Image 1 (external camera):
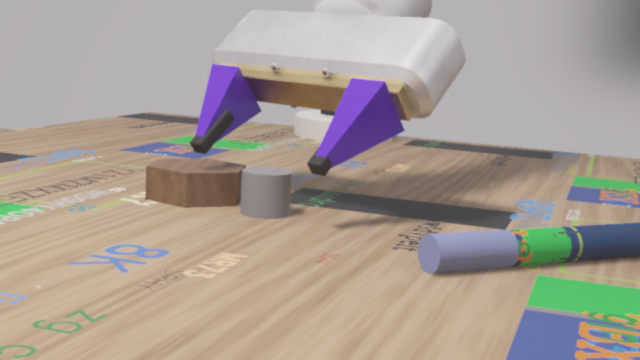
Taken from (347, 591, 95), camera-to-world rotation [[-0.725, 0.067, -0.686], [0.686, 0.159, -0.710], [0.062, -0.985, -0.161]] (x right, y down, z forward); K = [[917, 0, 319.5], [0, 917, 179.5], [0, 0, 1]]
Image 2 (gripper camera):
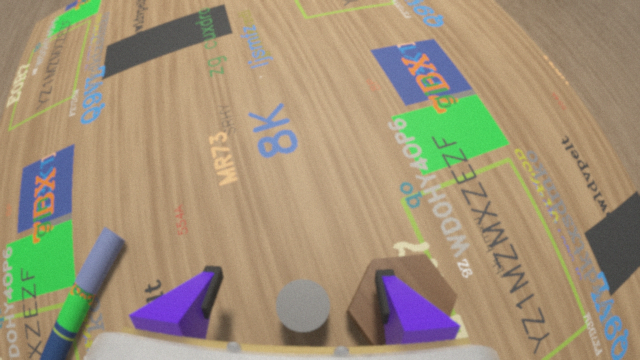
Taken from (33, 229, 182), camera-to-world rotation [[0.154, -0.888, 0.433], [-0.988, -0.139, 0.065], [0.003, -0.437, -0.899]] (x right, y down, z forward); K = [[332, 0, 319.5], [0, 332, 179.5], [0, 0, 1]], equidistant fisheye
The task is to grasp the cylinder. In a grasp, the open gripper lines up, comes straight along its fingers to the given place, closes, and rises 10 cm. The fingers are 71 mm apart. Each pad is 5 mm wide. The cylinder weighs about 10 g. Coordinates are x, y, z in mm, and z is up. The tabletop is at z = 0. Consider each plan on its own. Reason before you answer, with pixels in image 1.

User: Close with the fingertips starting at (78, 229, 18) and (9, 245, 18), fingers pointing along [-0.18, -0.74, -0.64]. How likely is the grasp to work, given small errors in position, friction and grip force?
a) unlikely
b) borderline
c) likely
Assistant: Open fingertips: (202, 181) and (325, 177)
Their height above the table: 18 mm
Way in: clear.
The fingers overlap it by 10 mm from their tips.
Width at the pads: 25 mm
Once gripped, the pads press on it head-on.
Weight: about 10 g
Center of mass: (266, 192)
The pads can hold that.
Answer: c

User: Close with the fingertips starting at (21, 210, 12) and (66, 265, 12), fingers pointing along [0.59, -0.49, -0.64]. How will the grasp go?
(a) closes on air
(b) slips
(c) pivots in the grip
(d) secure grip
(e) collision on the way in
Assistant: Open fingertips: (265, 179) and (266, 204)
Their height above the table: 12 mm
Way in: clear.
The fingers overlap it by 17 mm from their tips.
Width at the pads: 25 mm
Once gripped, the pads press on it head-on.
Weight: about 10 g
Center of mass: (266, 192)
The pads can hold that.
Answer: d

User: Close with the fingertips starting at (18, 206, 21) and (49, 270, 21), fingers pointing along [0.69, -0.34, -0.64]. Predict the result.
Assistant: Open fingertips: (265, 161) and (301, 184)
Their height above the table: 21 mm
Way in: clear.
The fingers overlap it by 4 mm from their tips.
They meet a corner or a slope.
That's too steep for friction to hold.
Answer: It slips out as the fingers close.
